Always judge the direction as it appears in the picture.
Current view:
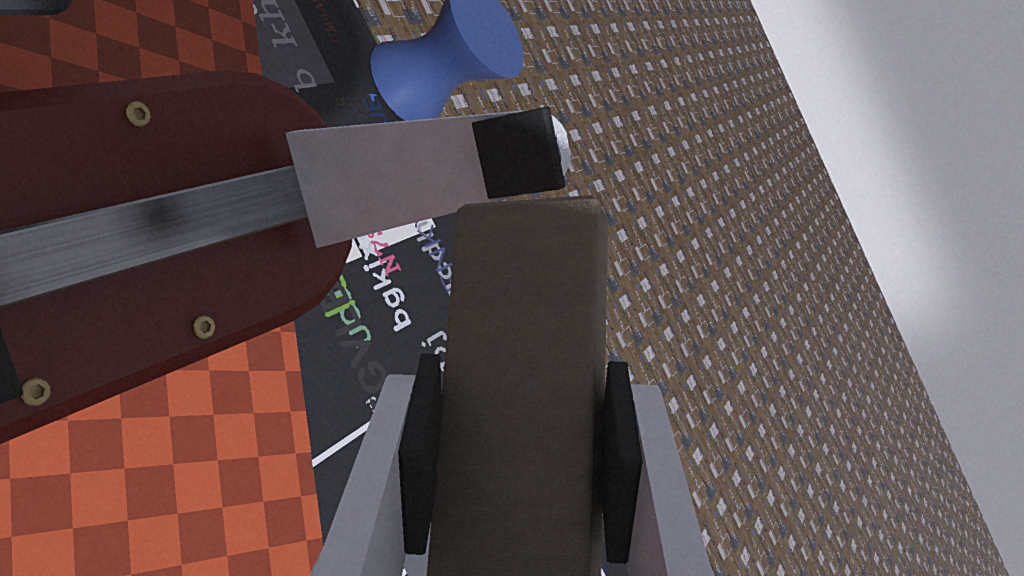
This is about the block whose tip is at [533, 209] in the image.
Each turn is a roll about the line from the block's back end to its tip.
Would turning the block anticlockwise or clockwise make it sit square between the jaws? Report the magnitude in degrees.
clockwise, 16°
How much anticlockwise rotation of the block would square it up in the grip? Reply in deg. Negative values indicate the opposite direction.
-16
